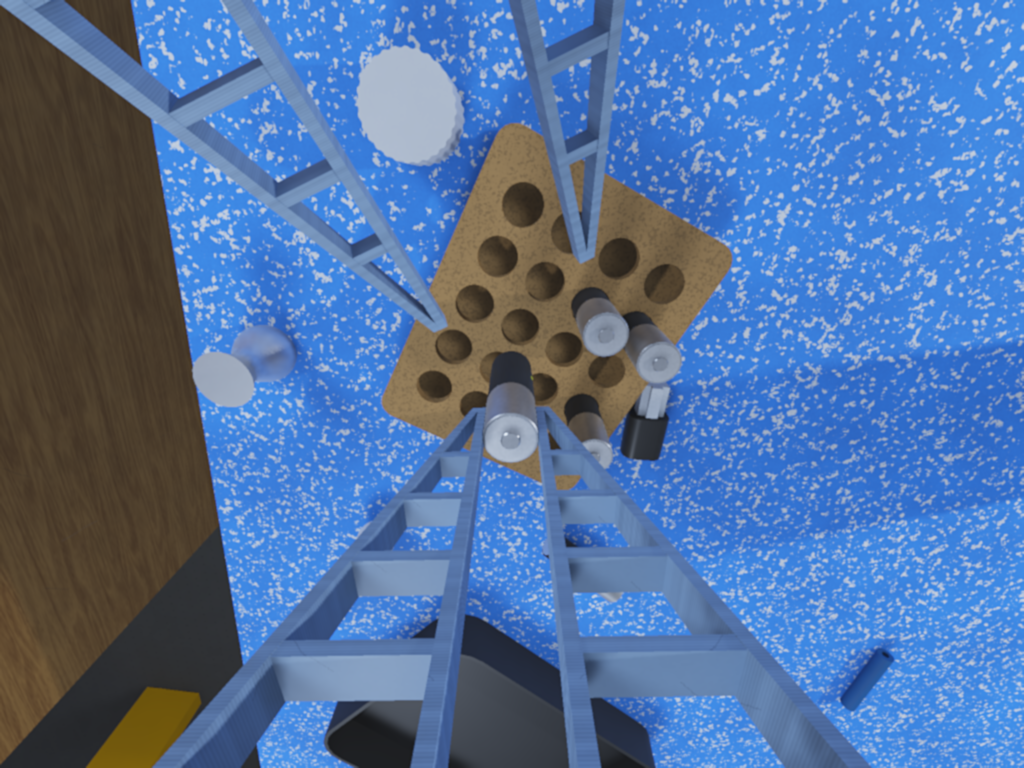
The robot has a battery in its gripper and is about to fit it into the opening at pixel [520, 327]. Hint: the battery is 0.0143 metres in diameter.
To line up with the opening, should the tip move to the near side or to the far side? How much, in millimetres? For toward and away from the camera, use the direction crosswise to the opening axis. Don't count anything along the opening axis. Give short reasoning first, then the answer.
Tip at (511, 369), opening at (520, 327)
Gap along the axis ≈ 23.1 mm
Pushed straight in, it lands at (513, 348)
Its miss has a component of 21.1 px to the far side
Scale that way ≈ 2.38 px/mm
Offset = 21.1 / 2.38 = 8.9 mm
So: Near side, 8.9 mm

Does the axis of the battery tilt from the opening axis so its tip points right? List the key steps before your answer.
Tip at (511, 369)
50 mm back along its center line: (510, 439)
If it were straight, that would be at (504, 444)
The difference has a component of 5.4 px right
At about 3.95 px/mm, that's 5.4 / 3.95 = 1.4 mm
Its rear end leans asin(1.4 / 50) = 2° that way, so its tip points left
So: No

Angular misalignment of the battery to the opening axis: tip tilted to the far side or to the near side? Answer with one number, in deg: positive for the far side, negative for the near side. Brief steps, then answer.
If it were straight, the battery would be seen about 22° from end-on
It's seen about 21° from end-on
Its rear end leans 22 - 21 = 1° to the near side, so its tip points to the far side
So: 1

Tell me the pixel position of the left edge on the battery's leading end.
(491, 368)

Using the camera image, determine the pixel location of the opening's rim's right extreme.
(539, 328)

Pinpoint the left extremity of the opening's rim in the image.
(501, 326)

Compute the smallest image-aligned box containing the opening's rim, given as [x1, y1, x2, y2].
[501, 308, 539, 345]

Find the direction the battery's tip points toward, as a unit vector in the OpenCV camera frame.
[0.00, -0.38, 0.92]

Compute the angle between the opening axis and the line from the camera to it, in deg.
17°
